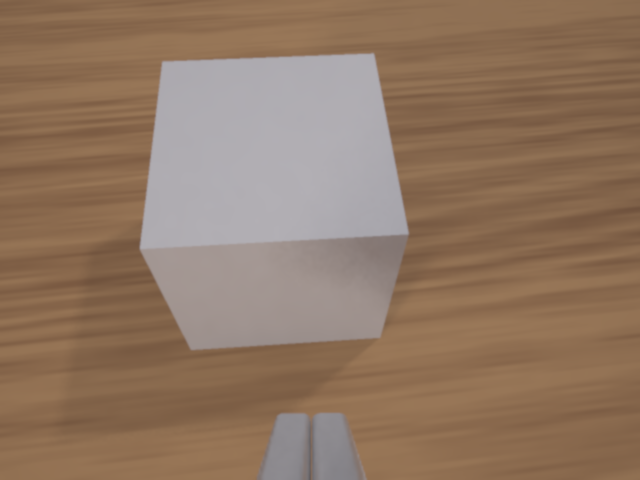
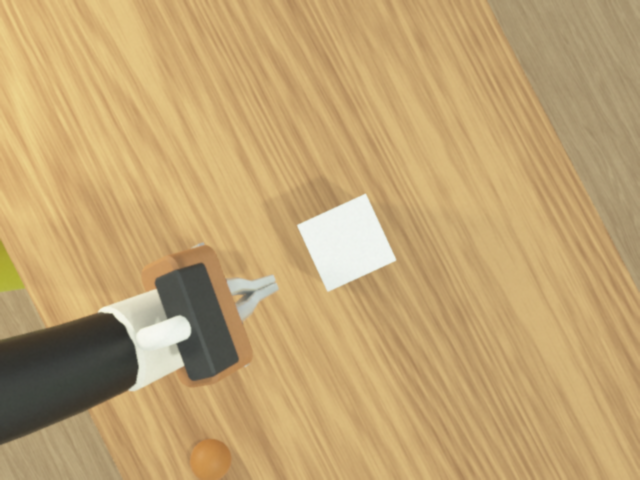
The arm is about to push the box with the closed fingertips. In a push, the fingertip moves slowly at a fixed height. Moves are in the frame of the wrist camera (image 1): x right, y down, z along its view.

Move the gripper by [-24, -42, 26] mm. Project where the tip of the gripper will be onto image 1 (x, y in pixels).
[218, 247]

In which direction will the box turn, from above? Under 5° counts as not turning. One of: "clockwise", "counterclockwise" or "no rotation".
clockwise
